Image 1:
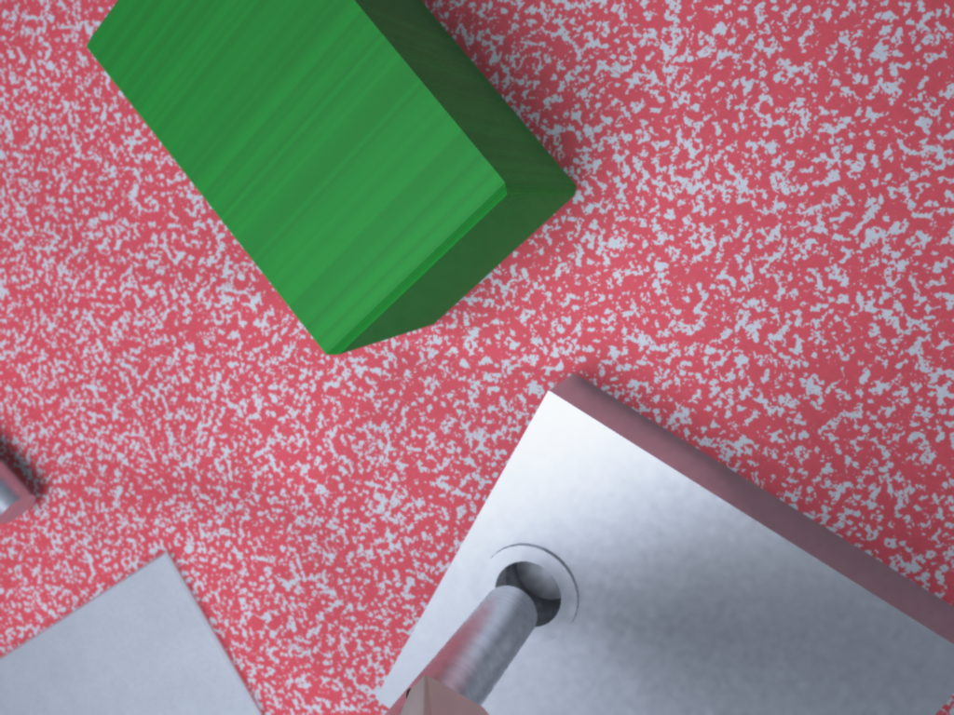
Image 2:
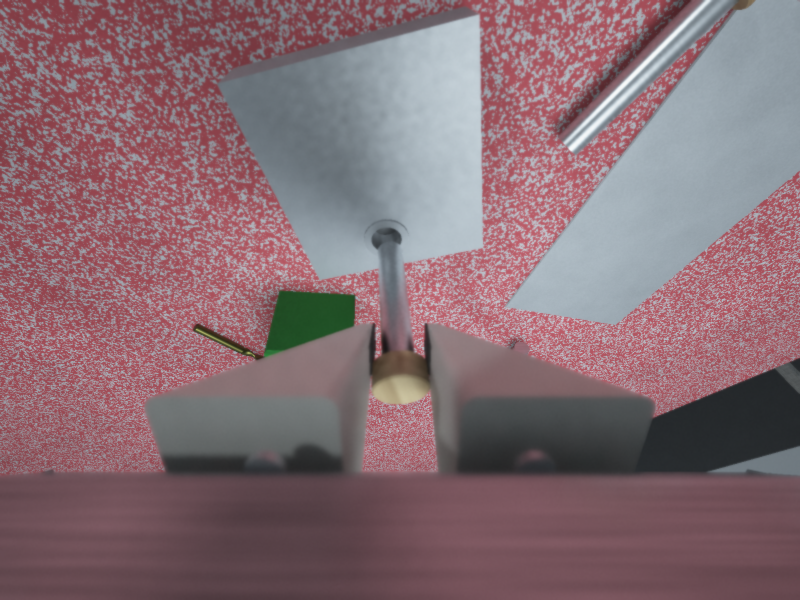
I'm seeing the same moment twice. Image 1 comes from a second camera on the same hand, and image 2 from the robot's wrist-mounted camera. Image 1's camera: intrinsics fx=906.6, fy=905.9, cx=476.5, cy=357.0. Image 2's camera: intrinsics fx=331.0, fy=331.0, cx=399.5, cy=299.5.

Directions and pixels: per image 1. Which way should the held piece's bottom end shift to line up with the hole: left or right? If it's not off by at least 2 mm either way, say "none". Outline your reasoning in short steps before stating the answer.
Tip at (510, 612), hole at (527, 594)
Gap along the axis ≈ 7.0 mm
Pushed straight in, it lands at (522, 596)
Its miss has a component of 5.1 px left
Scale that way ≈ 5.34 px/mm
Offset = 5.1 / 5.34 = 1.0 mm
Answer: none
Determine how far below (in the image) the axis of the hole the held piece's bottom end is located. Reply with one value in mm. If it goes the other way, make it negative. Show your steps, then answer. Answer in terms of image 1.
Tip at (510, 612), hole at (527, 594)
Gap along the axis ≈ 7.0 mm
Pushed straight in, it lands at (522, 596)
Its miss has a component of 2.7 px toward the bottom of the picture
Scale that way ≈ 5.2 px/mm
Offset = 2.7 / 5.2 = 0.5 mm
Answer: 0.5
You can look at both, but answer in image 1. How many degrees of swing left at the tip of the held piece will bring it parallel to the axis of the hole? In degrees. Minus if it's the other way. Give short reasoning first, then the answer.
Tip at (510, 612)
20 mm back along its center line: (468, 667)
If it were straight, that would be at (468, 667)
The difference has a component of 0.1 px right
At about 6.18 px/mm, that's 0.1 / 6.18 = 0.0 mm
Its back end leans asin(0.0 / 20) = 0° that way
Answer: 0
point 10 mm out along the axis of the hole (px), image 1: (509, 617)
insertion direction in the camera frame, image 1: [0.36, -0.16, 0.92]
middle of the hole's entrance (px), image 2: (386, 240)
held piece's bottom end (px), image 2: (390, 251)
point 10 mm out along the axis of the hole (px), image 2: (387, 255)
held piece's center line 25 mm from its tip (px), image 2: (393, 297)
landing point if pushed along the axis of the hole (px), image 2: (389, 240)
